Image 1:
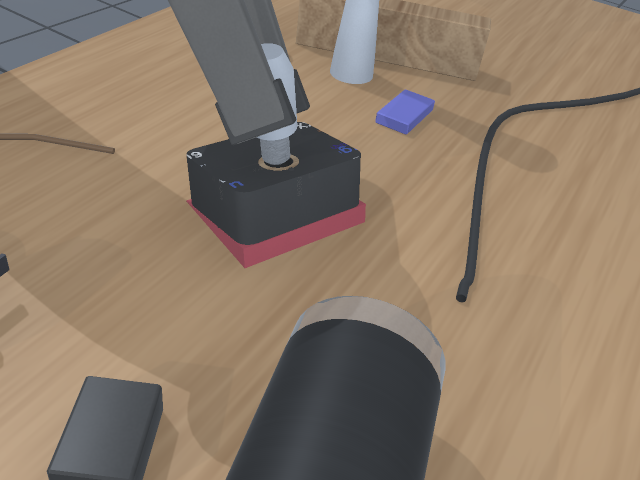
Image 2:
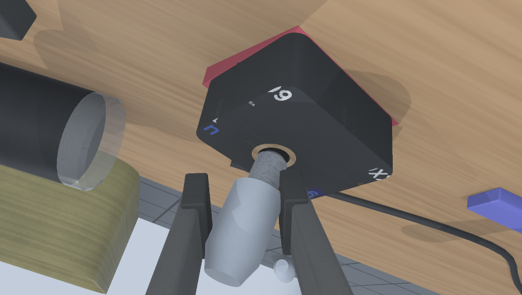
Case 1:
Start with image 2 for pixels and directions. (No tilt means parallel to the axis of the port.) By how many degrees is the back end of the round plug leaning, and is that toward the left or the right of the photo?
12.1°, toward the left.

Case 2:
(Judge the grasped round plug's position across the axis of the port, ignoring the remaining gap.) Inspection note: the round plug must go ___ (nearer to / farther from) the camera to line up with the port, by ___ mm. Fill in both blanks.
Farther from, 0.8 mm
